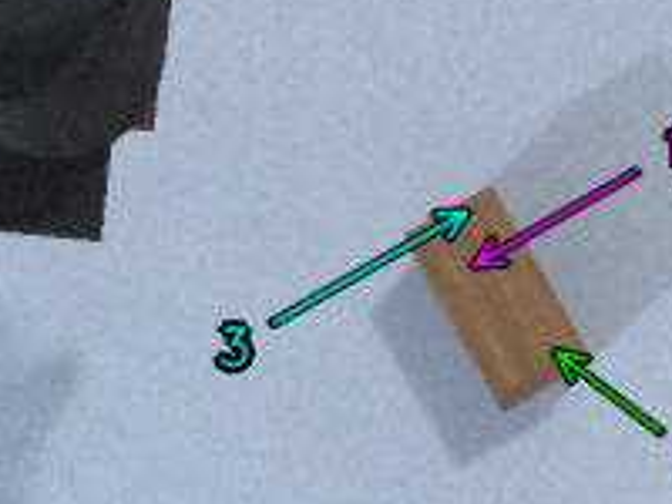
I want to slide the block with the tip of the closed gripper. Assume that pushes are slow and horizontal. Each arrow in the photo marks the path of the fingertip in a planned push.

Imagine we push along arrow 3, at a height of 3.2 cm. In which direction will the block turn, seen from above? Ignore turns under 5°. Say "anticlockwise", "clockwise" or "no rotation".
clockwise
